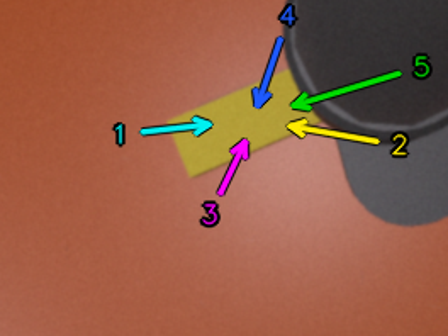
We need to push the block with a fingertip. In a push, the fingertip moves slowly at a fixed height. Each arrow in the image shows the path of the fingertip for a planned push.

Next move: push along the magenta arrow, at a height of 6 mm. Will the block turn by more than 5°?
Yes.
